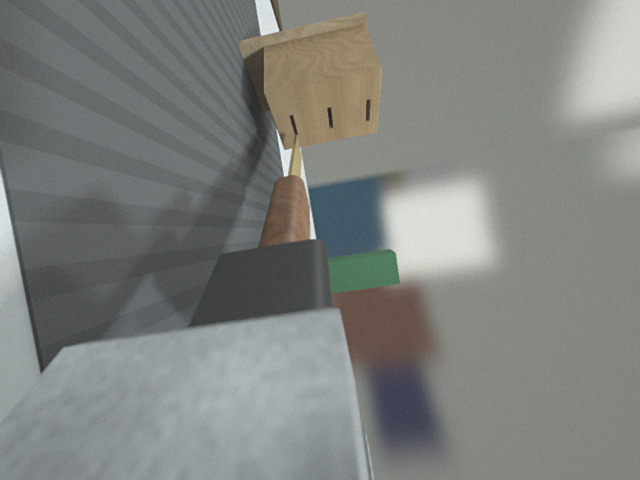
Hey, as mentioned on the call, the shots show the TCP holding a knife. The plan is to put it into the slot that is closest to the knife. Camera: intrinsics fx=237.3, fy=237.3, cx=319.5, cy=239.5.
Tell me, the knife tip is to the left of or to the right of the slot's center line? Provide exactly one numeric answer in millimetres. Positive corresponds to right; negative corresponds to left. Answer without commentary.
1.9
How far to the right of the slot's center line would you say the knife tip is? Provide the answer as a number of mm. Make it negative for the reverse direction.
1.9
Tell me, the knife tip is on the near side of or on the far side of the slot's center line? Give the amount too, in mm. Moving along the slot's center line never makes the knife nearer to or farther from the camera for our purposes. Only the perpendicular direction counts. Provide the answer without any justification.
7.2 mm to the far side
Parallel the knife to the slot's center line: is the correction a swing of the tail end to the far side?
yes
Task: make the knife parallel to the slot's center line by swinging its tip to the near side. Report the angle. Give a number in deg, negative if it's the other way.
25
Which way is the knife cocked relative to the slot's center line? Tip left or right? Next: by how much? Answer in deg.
4 deg right
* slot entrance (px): (293, 125)
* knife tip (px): (298, 144)
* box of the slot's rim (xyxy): [288, 114, 298, 135]
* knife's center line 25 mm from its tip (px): (297, 158)
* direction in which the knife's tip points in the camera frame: [-0.04, -0.62, 0.79]
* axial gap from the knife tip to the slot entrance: 9.3 mm
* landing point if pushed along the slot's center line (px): (297, 134)
